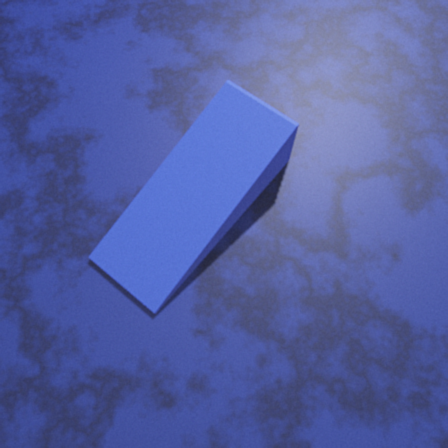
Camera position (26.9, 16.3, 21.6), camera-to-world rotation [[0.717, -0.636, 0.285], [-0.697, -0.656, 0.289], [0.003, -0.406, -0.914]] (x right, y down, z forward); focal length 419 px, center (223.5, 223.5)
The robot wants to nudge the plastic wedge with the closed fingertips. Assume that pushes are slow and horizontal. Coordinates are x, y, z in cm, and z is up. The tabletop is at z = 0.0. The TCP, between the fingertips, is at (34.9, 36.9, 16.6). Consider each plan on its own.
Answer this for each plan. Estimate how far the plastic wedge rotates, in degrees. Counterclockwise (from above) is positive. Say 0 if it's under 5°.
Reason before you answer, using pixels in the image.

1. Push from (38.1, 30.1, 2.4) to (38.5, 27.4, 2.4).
Center of mass: (213, 176)
Path: (197, 83) to (232, 105)
Looking along the push, its line passes 3.8 cm left of the center of mass.
Pushing on the left turns it clockwise.
Answer: -14

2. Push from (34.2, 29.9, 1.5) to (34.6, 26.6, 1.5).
Center of mass: (213, 176)
Path: (151, 131) to (194, 162)
Looking along the push, its line passes 0.1 cm right of the center of mass.
That leaves almost no lever to turn it.
Answer: 0

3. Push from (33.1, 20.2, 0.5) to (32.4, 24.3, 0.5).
Center of mass: (213, 176)
Path: (255, 264) to (193, 222)
Looking along the push, its line passes 2.7 cm left of the center of mass.
Pushing on the left turns it clockwise.
Answer: -25

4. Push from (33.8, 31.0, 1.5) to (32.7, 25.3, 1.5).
Center of mass: (213, 176)
Path: (133, 124) to (183, 199)
Looking along the push, its line passes 2.2 cm right of the center of mass.
Pushing on the right turns it counterclockwise.
Answer: 32

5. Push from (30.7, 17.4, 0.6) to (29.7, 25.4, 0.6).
Center of mass: (213, 176)
Path: (262, 334) to (142, 239)
Looking along the push, its line passes 5.2 cm left of the center of mass.
Pushing on the left turns it clockwise.
Answer: -31

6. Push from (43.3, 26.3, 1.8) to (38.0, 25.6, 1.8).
Center of mass: (213, 176)
Path: (301, 78) to (248, 134)
Looking along the push, its line passes 0.1 cm left of the center of mass.
That leaves almost no lever to turn it.
Answer: 0

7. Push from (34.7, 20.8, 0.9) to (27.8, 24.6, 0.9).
Center of mass: (213, 176)
Path: (268, 234) to (122, 270)
Looking along the push, its line passes 4.1 cm left of the center of mass.
Pushing on the left turns it clockwise.
Answer: -22

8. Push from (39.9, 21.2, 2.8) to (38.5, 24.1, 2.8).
Center of mass: (213, 176)
Path: (334, 152) to (276, 134)
Looking along the push, its line passes 2.8 cm right of the center of mass.
Pushing on the right turns it counterclockwise.
Answer: 13
